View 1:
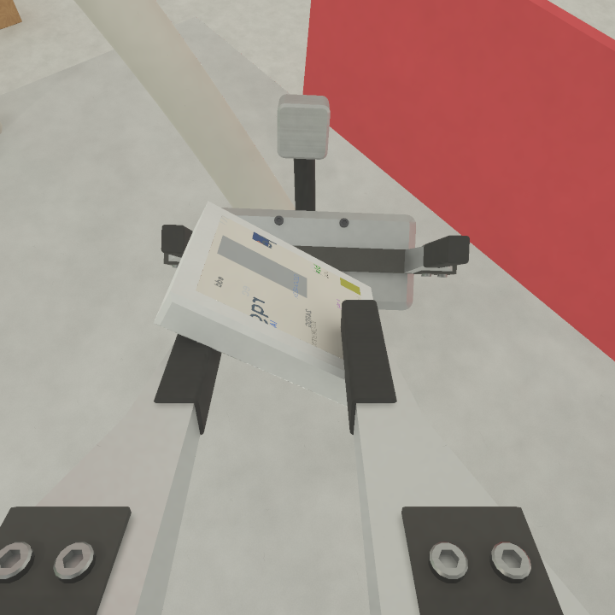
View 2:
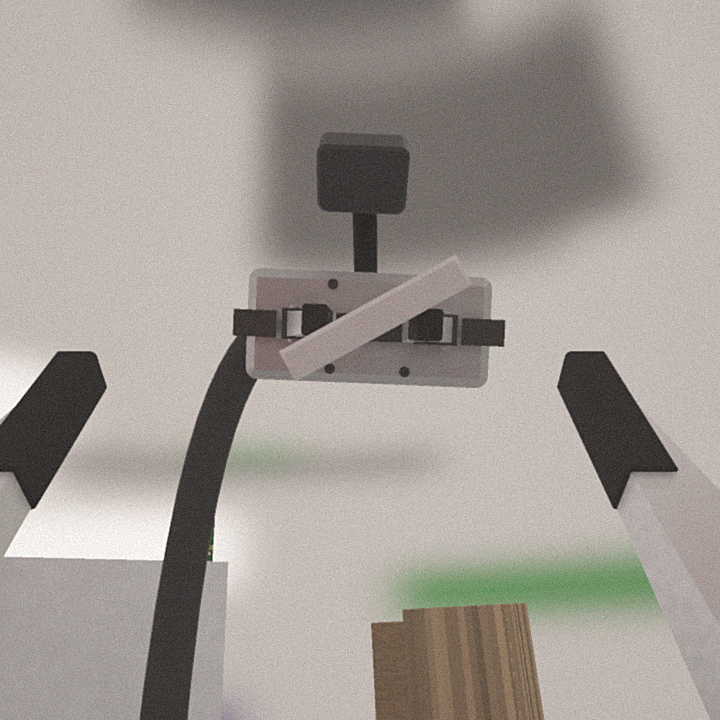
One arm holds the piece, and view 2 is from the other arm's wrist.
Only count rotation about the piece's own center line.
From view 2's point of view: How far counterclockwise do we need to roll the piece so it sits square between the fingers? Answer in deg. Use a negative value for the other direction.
-31.1

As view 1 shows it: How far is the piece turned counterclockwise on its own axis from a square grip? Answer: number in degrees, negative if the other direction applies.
-31.1

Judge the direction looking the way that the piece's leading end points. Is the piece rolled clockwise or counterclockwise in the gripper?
clockwise

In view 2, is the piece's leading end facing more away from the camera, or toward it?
toward
